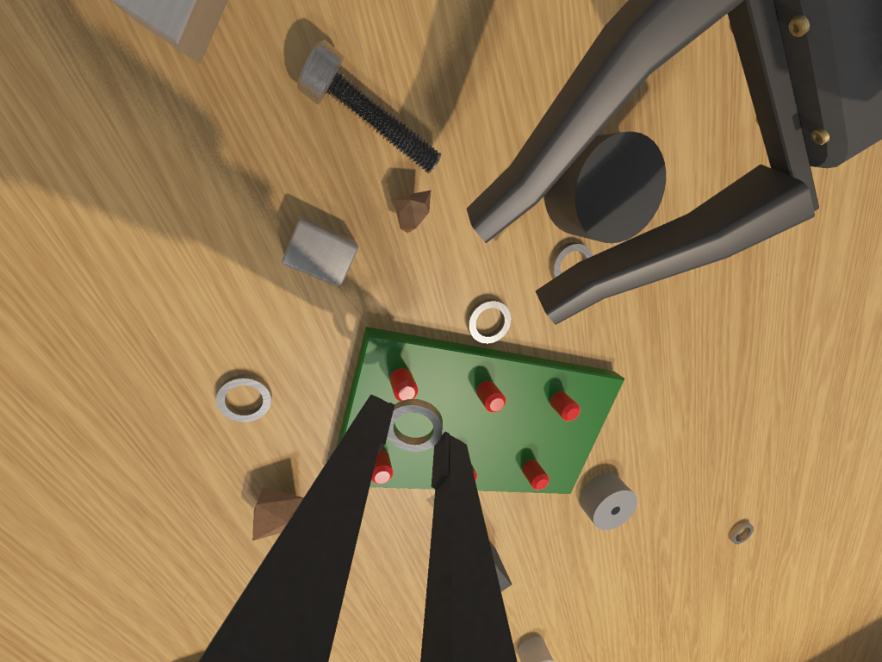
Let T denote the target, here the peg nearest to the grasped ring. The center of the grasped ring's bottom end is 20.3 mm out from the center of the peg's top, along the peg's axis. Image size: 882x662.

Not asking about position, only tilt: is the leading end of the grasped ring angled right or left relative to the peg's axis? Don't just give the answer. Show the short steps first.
Leading end at (414, 421)
10 mm back along its center line: (412, 438)
If it were straight, that would be at (419, 436)
The difference has a component of 8.0 px left
At about 2.61 px/mm, that's 8.0 / 2.61 = 3.1 mm
Its rear end leans asin(3.1 / 10) = 18° that way, so its leading end points right
Final answer: Right
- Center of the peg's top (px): (406, 393)
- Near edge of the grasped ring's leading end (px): (406, 399)
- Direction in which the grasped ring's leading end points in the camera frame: [0.03, -0.43, 0.90]
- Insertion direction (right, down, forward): [-0.27, -0.36, 0.89]
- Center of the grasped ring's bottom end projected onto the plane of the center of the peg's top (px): (405, 396)
